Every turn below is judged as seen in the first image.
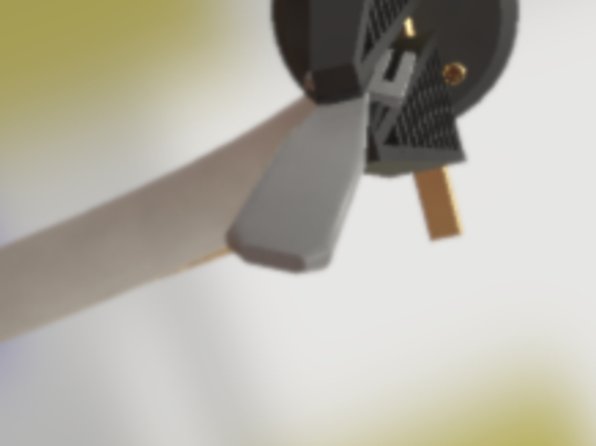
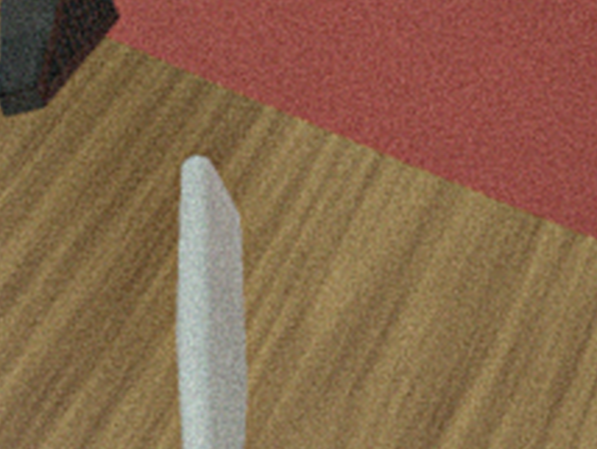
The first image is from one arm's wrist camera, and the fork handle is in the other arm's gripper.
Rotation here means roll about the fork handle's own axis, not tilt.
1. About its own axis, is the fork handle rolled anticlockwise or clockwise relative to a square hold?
Clockwise
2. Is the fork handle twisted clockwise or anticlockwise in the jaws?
Clockwise
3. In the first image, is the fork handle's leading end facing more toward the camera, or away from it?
Toward
